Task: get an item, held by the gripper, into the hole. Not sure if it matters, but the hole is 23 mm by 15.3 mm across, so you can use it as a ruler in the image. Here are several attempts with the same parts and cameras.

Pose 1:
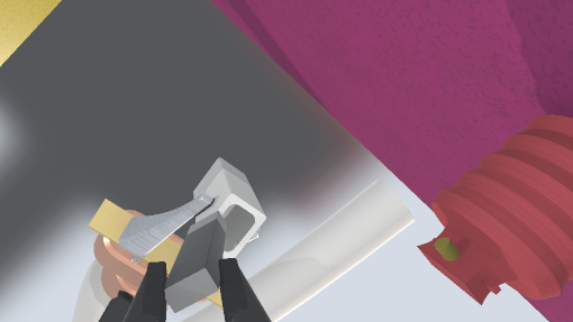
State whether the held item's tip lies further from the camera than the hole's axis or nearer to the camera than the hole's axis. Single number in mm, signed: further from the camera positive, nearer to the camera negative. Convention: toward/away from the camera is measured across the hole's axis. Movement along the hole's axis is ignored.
-4.2
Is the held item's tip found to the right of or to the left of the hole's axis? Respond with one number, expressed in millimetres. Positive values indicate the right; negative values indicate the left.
-10.3
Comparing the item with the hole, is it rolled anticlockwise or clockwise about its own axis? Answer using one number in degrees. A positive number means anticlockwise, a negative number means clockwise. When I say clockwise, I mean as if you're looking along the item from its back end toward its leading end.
-23
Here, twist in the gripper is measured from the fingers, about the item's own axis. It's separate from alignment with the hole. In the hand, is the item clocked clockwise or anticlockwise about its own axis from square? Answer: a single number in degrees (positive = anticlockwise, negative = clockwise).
+28

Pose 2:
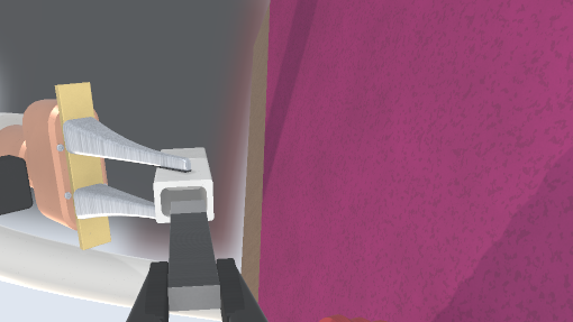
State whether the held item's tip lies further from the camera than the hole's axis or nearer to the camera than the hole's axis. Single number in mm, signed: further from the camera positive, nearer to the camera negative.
+0.1
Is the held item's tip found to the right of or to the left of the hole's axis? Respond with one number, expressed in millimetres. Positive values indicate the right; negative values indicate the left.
+1.9
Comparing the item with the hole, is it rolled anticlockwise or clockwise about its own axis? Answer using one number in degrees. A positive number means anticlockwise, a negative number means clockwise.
0
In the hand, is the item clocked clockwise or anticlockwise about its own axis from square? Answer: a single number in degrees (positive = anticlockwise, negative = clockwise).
0
